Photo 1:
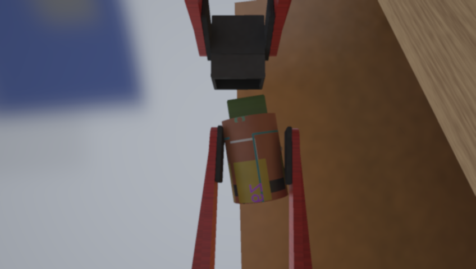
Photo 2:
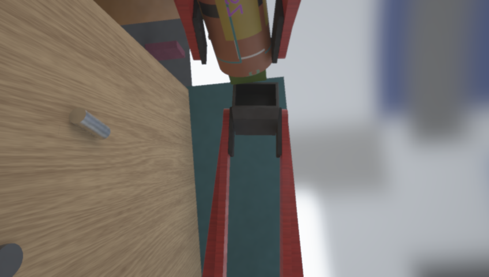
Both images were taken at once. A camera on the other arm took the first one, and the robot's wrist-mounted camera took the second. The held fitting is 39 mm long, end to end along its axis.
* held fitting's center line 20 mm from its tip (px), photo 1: [253, 149]
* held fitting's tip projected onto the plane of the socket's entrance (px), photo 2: [248, 80]
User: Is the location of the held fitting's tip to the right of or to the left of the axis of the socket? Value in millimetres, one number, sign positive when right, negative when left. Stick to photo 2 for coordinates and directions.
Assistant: -2.7
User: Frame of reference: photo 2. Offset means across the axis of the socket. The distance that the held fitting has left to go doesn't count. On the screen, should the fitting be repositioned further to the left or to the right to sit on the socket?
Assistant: It should be repositioned further to the right.
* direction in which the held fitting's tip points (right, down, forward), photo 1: [-0.15, -0.99, 0.04]
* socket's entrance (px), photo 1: [238, 84]
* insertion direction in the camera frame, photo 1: [0.00, -0.99, 0.17]
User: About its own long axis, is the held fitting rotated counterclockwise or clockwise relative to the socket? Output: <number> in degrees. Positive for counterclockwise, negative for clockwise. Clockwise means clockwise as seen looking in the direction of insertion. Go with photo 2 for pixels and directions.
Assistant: 2
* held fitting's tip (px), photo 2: [248, 75]
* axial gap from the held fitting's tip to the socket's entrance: 3.5 mm
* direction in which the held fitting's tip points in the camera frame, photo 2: [0.18, 0.55, 0.82]
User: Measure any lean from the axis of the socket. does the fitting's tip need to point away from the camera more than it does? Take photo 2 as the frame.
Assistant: yes
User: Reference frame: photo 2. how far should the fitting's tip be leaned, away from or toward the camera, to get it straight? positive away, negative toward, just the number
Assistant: +7°
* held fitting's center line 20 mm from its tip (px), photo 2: [239, 33]
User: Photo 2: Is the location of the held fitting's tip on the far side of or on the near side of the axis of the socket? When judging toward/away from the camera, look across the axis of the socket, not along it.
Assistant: far side
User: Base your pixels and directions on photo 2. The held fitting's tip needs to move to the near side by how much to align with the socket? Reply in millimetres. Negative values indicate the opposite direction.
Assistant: 7.1
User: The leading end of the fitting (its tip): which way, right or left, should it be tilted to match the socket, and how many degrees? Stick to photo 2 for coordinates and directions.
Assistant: Left, 8°
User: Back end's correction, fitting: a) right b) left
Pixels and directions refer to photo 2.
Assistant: a
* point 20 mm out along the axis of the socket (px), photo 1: [238, 137]
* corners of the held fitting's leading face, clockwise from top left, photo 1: [227, 99], [263, 94], [262, 98], [228, 103]
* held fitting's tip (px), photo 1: [245, 99]
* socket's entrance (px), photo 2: [255, 94]
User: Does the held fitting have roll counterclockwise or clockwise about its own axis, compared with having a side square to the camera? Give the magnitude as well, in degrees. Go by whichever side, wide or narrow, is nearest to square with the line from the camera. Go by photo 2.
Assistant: clockwise, 9°
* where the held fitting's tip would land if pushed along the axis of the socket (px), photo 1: [245, 90]
